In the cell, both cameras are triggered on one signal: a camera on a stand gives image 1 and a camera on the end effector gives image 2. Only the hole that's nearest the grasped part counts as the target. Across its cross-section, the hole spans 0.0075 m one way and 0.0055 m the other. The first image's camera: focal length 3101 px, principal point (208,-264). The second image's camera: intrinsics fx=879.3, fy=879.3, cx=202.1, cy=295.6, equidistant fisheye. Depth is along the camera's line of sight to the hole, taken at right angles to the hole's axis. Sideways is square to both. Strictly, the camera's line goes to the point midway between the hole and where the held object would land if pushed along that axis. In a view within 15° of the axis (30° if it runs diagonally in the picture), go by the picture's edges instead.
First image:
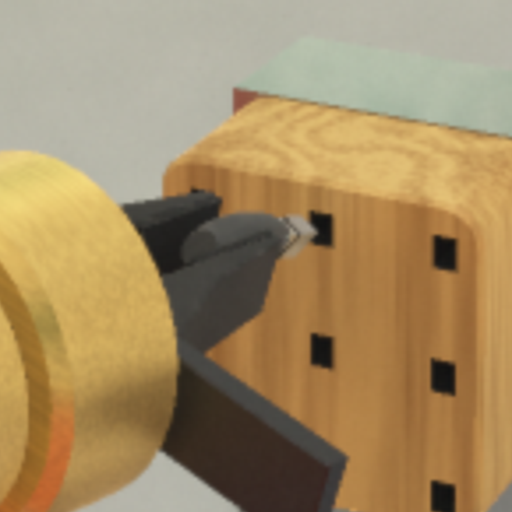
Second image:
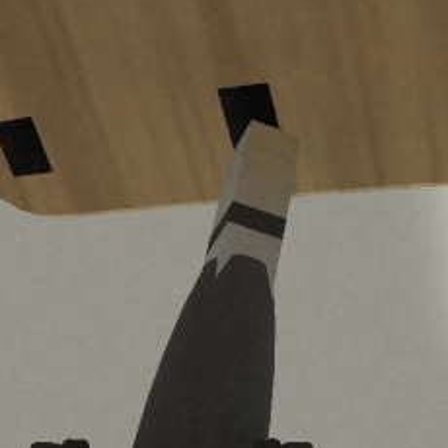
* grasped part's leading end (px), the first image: (298,235)
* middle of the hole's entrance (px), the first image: (321,229)
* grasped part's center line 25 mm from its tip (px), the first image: (256,241)
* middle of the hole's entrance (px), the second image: (250,117)
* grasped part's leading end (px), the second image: (264,147)
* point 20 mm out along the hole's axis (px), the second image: (205,224)
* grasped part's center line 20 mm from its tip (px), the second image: (227,322)
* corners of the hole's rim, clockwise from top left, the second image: (217,89), (267,83), (282,145), (234,150)
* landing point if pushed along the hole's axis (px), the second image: (274,119)
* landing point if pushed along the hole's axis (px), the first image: (310,225)

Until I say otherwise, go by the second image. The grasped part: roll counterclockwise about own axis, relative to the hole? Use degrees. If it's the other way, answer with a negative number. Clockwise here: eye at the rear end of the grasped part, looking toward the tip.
-36

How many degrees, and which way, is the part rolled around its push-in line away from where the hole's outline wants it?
36° clockwise.

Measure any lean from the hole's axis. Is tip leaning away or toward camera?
toward

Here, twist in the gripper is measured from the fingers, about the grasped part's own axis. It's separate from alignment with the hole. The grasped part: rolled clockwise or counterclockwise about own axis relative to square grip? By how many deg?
17° clockwise

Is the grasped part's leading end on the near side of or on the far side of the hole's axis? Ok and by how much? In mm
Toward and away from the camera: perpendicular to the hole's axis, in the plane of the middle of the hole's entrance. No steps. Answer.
0.9 mm to the near side

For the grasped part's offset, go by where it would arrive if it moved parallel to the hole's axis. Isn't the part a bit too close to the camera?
Yes

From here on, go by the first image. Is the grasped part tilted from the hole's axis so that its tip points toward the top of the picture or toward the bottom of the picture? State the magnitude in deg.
11° down
